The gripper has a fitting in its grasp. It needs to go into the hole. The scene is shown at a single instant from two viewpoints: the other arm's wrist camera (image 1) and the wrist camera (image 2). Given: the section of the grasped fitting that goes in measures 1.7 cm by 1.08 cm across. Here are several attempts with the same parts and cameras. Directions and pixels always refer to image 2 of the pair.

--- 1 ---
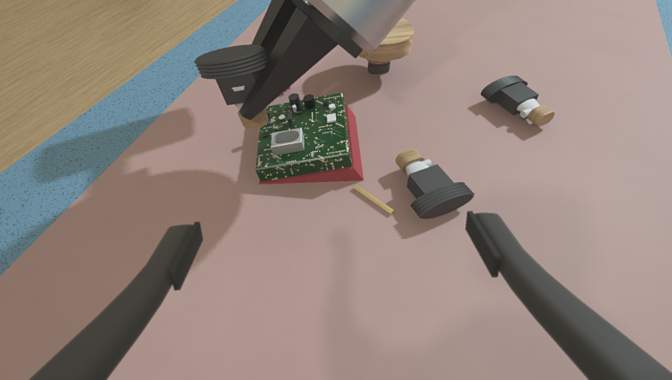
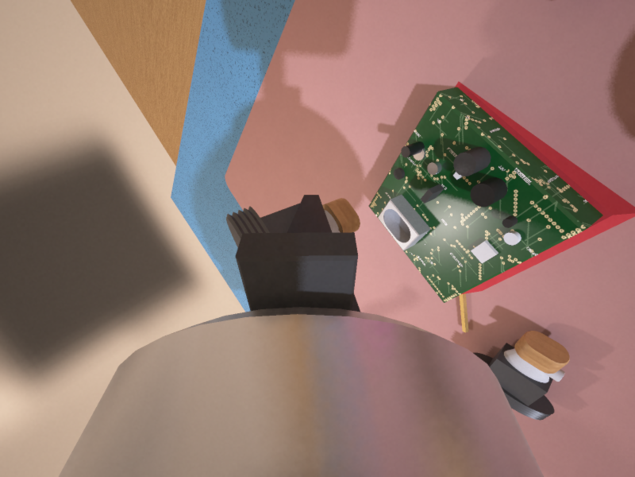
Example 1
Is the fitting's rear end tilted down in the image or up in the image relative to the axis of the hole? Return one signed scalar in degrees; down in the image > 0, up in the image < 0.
0
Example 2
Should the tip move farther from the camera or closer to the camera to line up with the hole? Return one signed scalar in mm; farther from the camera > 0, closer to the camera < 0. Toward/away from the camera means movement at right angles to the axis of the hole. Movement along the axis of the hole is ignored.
-6.1
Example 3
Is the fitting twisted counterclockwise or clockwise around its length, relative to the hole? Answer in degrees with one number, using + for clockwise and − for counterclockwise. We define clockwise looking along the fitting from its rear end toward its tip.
2
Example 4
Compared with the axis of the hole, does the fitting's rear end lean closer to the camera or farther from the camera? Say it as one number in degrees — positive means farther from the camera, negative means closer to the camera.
0
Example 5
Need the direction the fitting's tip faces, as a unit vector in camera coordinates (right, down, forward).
[0.83, -0.37, 0.42]

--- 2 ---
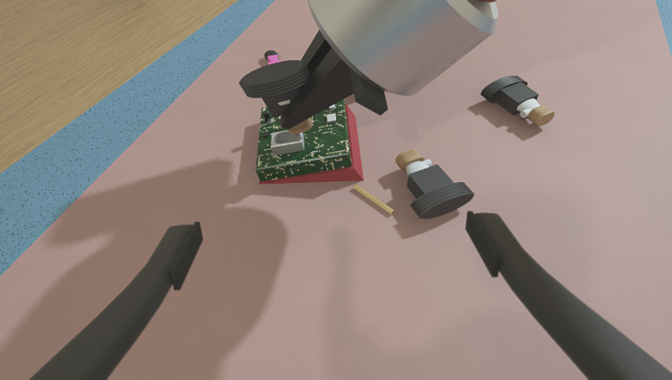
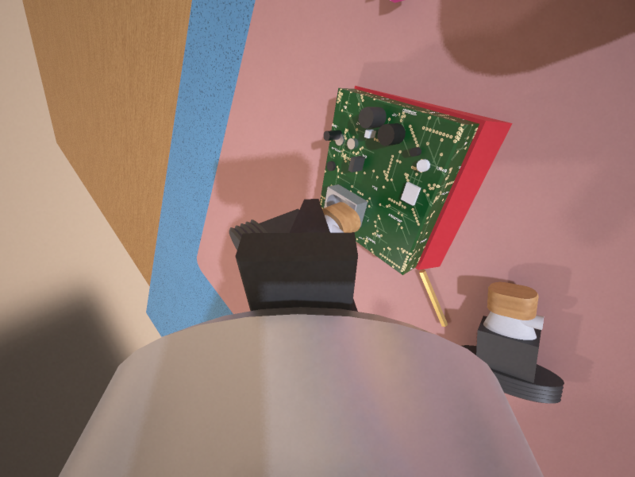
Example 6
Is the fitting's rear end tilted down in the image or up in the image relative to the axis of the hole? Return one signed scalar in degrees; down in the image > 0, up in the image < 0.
4
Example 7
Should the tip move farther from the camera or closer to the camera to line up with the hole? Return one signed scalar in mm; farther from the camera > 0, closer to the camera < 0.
9.9
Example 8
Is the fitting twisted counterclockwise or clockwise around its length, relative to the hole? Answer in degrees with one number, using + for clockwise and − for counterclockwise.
0
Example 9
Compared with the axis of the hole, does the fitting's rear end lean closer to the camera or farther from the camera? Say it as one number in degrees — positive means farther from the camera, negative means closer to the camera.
11
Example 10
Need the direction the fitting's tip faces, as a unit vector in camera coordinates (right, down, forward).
[0.83, -0.37, 0.42]

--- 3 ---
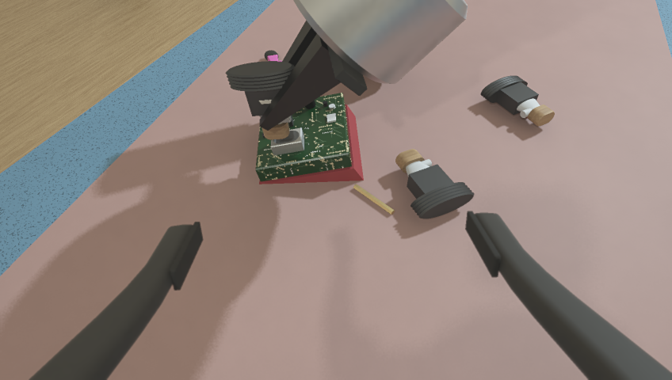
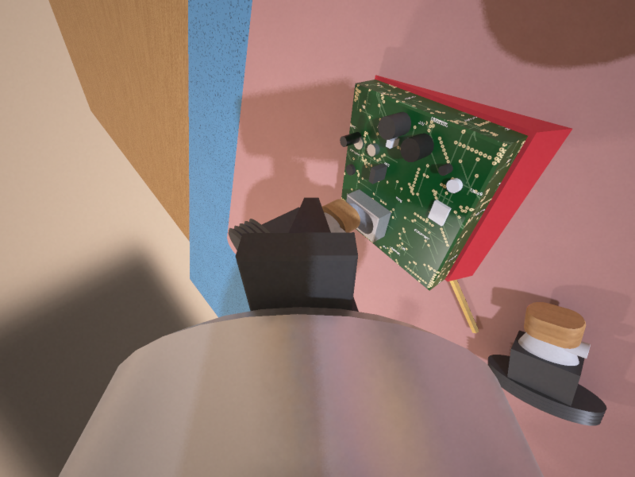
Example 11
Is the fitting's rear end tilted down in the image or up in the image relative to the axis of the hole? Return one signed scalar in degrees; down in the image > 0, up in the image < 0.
3
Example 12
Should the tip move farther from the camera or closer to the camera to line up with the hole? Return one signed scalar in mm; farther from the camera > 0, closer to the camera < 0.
-2.6
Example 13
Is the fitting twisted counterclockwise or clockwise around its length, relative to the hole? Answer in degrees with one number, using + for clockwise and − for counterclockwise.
5
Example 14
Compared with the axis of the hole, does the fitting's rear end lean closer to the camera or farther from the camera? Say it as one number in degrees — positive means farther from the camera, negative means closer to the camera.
-3
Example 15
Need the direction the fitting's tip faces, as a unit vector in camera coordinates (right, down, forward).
[0.76, -0.43, 0.49]

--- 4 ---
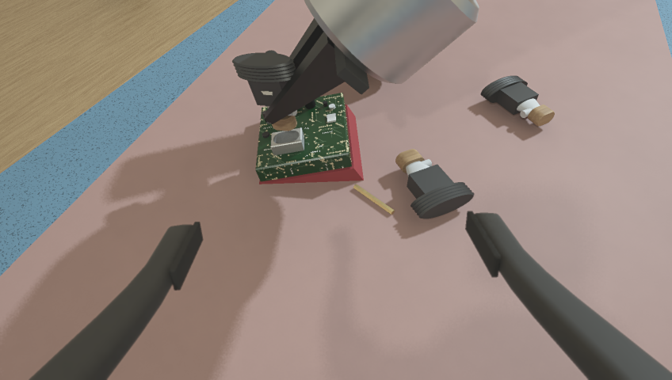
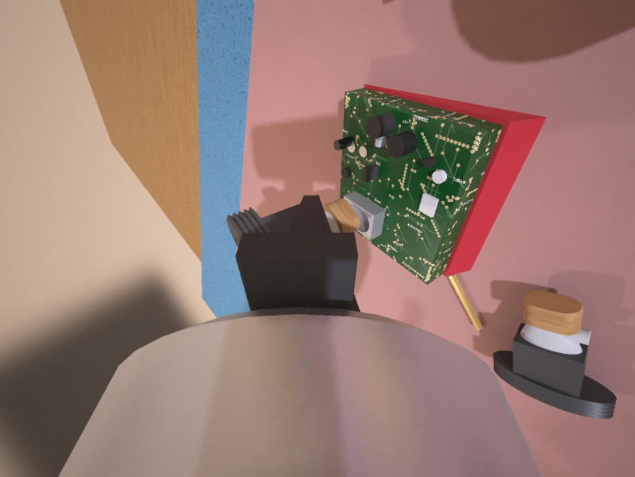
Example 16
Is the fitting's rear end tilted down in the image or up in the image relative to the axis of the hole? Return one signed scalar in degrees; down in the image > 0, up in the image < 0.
-1
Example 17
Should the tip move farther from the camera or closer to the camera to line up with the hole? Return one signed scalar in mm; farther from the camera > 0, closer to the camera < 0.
4.0
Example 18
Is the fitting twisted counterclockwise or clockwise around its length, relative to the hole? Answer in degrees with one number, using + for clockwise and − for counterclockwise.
24
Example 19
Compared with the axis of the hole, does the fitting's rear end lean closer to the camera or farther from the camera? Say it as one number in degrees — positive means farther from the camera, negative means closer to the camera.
0
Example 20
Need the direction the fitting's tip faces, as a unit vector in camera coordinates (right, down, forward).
[0.82, -0.37, 0.44]

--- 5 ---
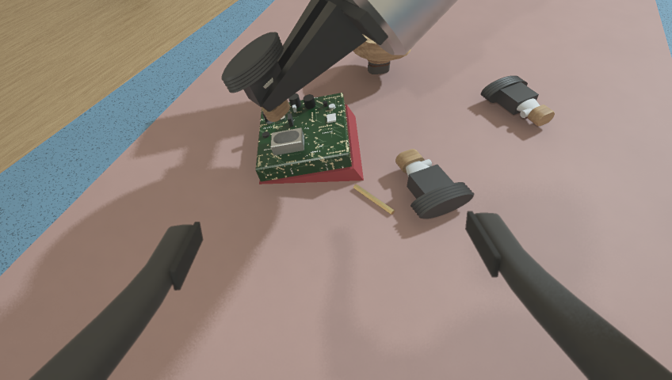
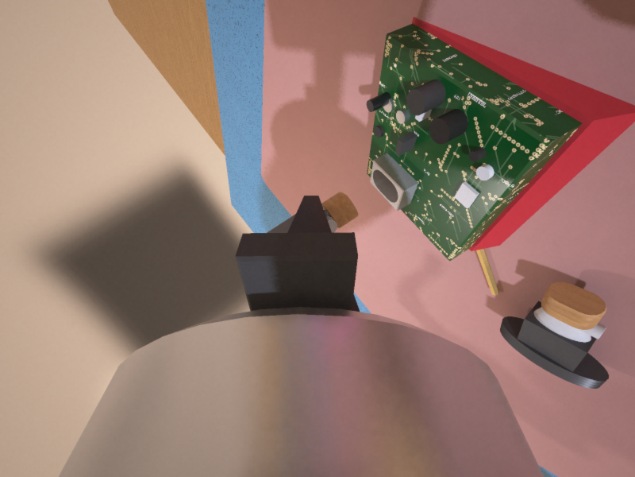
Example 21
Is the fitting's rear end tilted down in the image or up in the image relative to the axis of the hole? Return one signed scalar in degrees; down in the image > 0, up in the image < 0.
5
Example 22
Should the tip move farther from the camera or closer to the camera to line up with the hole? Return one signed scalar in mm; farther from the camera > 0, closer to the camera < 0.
1.8
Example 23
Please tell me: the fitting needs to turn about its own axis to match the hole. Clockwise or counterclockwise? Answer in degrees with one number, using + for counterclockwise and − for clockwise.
-41
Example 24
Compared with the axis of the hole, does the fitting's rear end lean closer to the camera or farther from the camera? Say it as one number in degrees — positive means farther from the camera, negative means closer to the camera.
12
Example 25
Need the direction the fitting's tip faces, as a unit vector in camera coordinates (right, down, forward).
[0.84, -0.54, -0.01]
